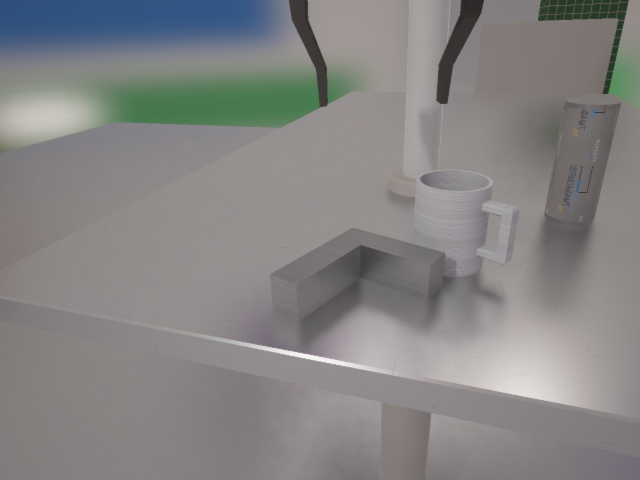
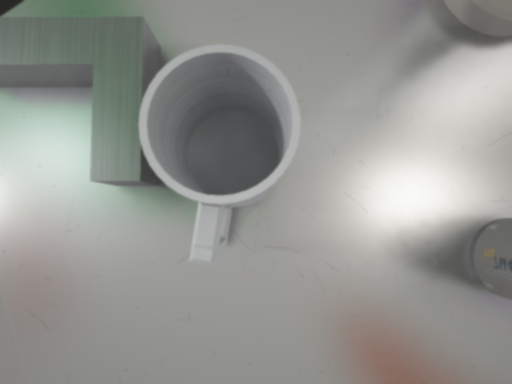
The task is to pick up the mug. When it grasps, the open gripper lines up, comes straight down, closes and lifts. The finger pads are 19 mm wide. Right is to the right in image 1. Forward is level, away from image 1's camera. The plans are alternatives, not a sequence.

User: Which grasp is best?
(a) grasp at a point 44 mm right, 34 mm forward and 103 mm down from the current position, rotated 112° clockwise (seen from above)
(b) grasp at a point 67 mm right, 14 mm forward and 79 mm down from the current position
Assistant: (b)

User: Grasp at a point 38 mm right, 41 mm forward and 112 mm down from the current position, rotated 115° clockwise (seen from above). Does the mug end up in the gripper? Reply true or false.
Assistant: false

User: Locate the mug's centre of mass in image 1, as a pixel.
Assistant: (455, 228)

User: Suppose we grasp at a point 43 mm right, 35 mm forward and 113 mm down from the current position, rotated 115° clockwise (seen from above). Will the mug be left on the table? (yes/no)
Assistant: yes

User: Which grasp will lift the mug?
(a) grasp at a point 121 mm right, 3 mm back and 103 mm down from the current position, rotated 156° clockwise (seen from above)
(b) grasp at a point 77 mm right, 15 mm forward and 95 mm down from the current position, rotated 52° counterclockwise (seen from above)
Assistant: (b)

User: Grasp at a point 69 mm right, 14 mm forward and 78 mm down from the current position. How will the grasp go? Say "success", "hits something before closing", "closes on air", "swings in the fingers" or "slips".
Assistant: success

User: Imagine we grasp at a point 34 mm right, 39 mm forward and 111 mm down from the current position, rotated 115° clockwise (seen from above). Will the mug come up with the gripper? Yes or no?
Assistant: No

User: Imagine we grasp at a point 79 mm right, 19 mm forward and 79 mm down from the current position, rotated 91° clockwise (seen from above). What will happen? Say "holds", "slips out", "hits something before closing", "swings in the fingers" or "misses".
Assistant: holds

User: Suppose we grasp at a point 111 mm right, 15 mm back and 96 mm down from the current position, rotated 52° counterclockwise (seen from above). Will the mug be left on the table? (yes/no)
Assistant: no

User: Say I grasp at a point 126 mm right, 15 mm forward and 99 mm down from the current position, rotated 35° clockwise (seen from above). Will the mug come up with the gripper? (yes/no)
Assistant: no

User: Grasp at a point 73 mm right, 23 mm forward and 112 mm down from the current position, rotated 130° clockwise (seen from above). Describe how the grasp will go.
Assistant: It's held firmly, and lifts cleanly.
